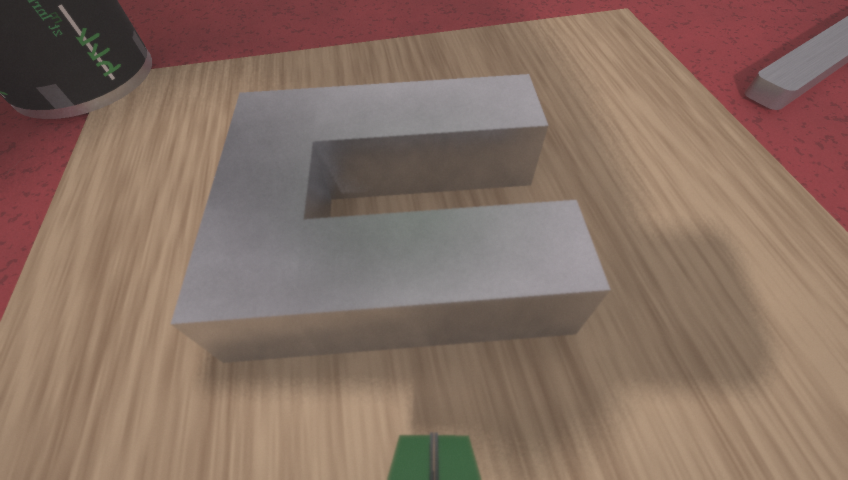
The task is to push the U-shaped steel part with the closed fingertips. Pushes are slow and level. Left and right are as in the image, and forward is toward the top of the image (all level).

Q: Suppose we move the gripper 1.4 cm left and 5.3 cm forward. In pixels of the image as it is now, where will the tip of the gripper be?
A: (386, 256)

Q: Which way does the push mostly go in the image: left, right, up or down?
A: up

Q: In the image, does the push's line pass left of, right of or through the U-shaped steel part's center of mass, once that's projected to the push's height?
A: Through it

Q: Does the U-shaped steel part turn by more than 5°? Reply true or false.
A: false

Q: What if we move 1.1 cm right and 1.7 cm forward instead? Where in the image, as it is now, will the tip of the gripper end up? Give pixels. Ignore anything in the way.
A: (475, 379)
